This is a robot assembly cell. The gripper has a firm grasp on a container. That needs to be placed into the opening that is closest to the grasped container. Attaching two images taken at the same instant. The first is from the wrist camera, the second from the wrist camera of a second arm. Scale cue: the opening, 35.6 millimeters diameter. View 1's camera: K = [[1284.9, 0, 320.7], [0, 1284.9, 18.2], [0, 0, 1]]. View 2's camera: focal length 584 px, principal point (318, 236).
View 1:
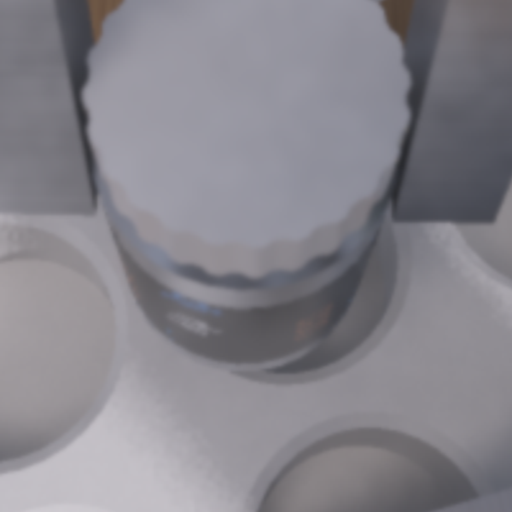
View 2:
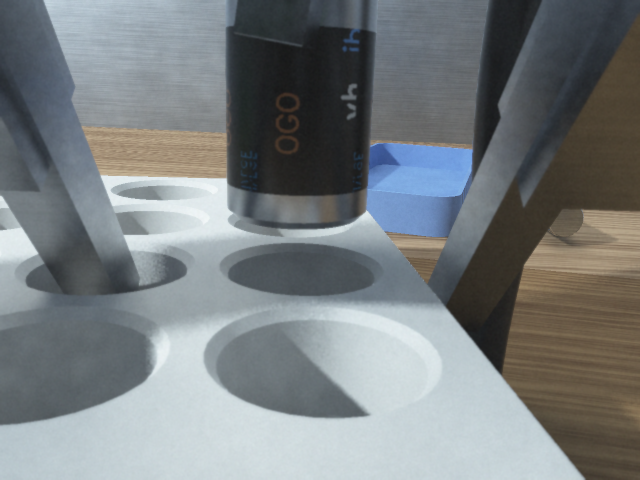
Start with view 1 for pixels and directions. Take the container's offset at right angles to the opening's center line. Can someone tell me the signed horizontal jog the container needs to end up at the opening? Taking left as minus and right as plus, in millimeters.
+6.3 mm
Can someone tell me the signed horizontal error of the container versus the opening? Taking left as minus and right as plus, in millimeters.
-6.3 mm
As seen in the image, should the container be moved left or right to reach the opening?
Right
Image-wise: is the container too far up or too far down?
Too far down
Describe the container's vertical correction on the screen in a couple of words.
Move it up
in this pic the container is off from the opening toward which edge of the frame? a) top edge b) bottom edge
b
